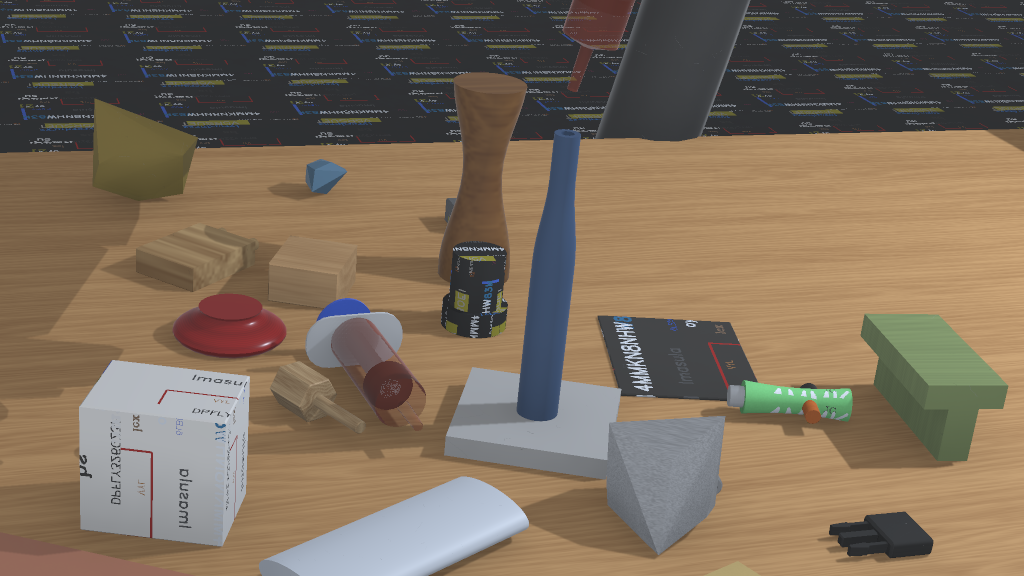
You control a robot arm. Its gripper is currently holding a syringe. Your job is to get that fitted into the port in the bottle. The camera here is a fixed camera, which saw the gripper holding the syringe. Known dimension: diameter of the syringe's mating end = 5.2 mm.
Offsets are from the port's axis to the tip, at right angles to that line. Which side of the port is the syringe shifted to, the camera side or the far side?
The camera side, 3.7 mm.

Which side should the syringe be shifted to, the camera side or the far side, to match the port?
The far side, 3.7 mm.

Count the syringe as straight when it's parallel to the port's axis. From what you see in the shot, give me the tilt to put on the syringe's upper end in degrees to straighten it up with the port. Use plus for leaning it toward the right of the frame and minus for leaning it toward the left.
-12.8°

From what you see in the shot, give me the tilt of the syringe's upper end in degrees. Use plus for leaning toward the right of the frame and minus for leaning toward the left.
12.8°
